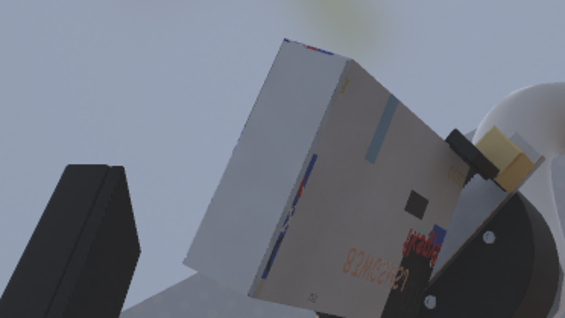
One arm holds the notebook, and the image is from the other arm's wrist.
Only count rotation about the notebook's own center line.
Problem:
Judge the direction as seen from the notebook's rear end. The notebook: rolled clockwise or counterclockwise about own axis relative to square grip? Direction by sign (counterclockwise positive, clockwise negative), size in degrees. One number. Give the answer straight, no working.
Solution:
-24
